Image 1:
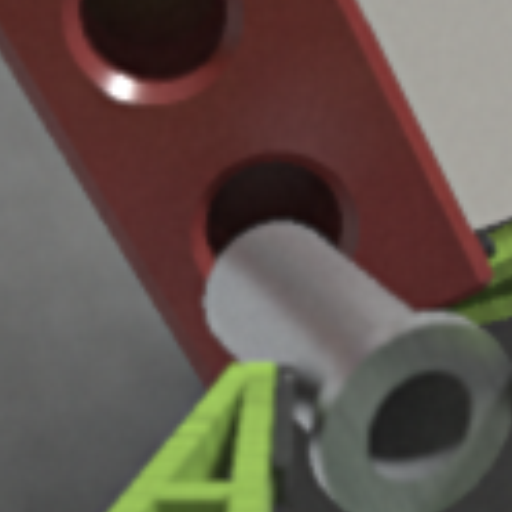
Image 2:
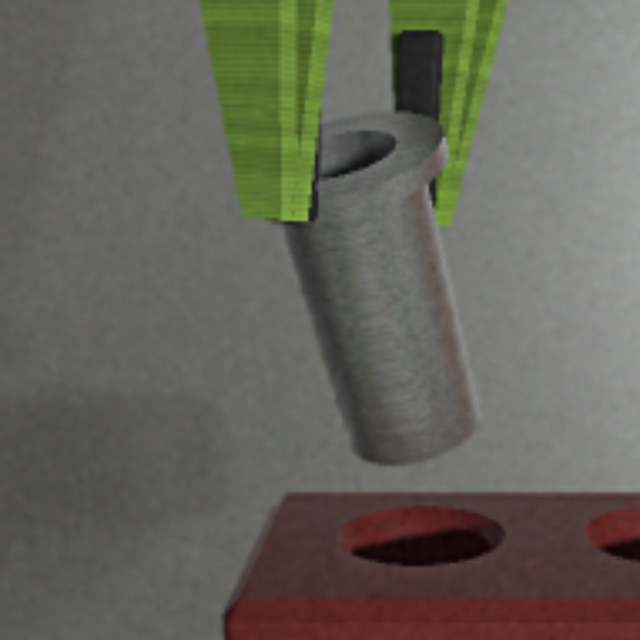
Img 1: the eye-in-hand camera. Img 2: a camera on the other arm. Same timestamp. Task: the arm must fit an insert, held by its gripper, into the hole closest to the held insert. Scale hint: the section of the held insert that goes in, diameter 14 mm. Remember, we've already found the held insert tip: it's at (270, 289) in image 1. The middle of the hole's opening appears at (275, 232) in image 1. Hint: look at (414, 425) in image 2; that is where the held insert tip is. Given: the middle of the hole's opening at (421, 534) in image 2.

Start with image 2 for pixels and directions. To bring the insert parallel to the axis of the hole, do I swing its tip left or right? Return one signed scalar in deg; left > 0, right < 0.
+12

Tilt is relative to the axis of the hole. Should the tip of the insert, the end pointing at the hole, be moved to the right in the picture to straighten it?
No

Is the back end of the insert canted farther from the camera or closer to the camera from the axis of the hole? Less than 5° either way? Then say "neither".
closer

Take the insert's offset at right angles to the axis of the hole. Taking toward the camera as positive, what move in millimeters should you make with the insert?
2.2 mm

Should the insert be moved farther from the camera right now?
No

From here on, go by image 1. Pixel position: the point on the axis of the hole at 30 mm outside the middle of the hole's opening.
(310, 357)

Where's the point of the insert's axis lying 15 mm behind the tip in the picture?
(341, 354)

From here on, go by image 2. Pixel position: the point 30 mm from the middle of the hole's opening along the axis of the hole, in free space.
(415, 242)

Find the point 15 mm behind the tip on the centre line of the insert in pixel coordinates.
(378, 296)

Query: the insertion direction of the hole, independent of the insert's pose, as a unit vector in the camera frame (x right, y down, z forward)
[0.00, 0.93, 0.38]

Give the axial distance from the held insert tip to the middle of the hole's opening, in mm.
11.1

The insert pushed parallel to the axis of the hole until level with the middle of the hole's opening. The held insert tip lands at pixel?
(416, 527)

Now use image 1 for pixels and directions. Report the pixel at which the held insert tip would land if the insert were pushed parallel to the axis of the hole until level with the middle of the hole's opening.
(260, 247)

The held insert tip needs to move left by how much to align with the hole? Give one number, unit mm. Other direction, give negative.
-2.0

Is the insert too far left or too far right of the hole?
left
